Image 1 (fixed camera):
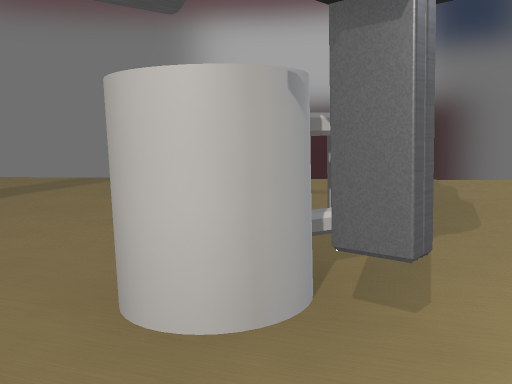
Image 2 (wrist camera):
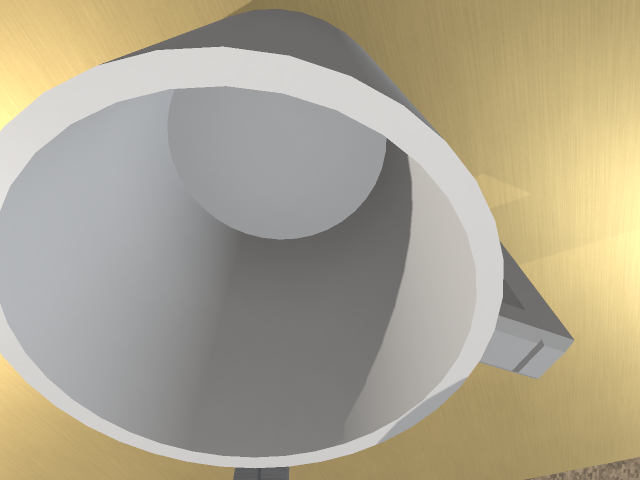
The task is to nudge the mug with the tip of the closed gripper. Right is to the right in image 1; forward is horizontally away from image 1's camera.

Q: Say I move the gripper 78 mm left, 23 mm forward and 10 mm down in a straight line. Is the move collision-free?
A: No.
